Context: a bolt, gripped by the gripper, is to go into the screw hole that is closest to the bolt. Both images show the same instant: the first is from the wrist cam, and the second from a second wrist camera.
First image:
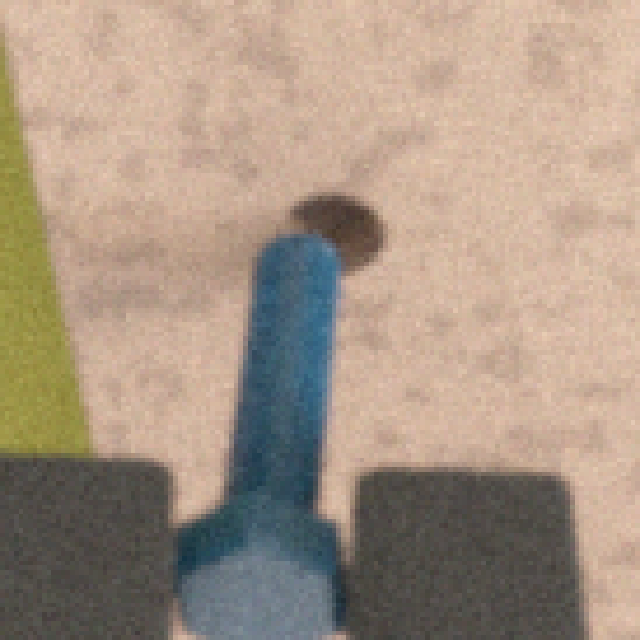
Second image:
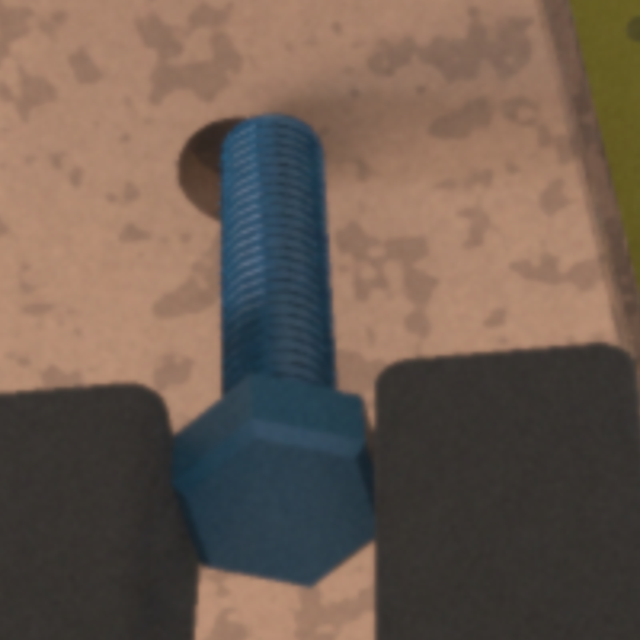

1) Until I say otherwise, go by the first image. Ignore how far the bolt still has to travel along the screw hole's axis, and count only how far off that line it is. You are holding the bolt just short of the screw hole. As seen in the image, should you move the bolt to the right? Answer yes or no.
Yes
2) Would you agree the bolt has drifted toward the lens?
No
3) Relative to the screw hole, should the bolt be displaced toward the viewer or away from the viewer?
Toward the viewer
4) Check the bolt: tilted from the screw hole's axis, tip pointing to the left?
no
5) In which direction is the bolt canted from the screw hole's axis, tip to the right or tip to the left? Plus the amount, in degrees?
3° right
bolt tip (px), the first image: (298, 265)
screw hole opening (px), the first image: (331, 235)
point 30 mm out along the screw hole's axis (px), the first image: (327, 587)
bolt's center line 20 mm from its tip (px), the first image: (273, 478)
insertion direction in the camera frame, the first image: [0.04, -0.65, 0.76]
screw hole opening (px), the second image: (240, 172)
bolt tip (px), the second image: (272, 155)
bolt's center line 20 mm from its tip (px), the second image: (278, 377)
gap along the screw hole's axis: 1.2 mm
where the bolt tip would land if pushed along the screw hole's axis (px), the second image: (273, 143)
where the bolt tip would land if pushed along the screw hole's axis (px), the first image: (298, 253)
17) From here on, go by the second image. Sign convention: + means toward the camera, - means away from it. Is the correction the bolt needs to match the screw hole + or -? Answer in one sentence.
The correction is -.
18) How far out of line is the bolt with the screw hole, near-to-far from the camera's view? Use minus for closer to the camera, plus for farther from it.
-2.1 mm
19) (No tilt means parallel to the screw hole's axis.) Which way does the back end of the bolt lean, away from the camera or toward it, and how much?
Away from the camera, 2 degrees.
